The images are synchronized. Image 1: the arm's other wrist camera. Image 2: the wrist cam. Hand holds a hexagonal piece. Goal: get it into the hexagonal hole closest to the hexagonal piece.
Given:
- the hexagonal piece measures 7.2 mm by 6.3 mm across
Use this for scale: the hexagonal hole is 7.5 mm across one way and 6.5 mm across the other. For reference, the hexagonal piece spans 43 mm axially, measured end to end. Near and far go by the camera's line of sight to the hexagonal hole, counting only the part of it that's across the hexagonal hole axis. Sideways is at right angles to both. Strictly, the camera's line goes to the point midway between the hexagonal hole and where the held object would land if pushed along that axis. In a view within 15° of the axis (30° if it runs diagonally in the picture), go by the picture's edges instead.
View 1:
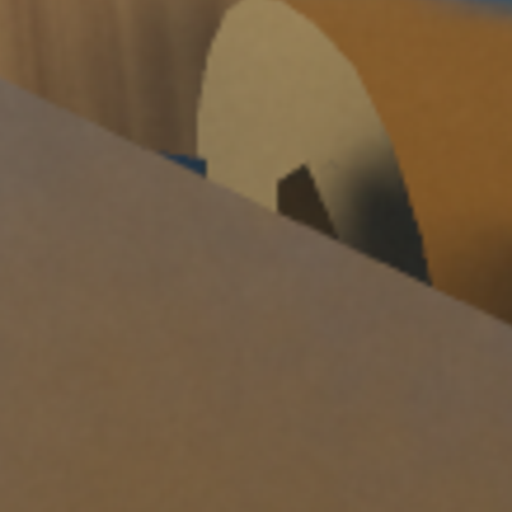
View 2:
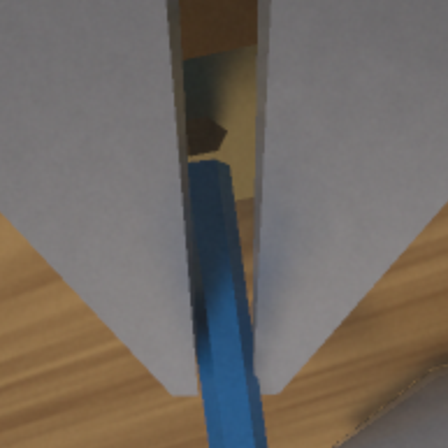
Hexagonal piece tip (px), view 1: (204, 241)
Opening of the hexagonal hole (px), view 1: (308, 257)
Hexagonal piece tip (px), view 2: (200, 169)
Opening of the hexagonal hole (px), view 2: (198, 136)
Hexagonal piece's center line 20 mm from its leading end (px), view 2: (222, 331)
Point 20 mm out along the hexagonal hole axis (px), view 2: (210, 277)
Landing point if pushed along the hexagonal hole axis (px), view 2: (198, 143)
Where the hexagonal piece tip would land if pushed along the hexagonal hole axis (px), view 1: (297, 241)
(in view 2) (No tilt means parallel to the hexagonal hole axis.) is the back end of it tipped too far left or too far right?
right
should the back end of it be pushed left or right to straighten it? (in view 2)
left
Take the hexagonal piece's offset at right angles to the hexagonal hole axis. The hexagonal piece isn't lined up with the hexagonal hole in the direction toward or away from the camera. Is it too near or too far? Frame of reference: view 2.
Too far
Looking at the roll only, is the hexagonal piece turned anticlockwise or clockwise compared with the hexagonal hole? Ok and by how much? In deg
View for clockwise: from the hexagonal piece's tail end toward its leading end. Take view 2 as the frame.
Clockwise, 11 deg
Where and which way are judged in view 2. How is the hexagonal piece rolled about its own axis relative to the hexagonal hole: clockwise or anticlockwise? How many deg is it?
Clockwise, 11 deg
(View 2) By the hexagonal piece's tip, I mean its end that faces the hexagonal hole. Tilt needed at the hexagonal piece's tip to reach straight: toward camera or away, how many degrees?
Away, 20°
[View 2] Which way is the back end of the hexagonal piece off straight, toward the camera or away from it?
Away from the camera, by 20°.
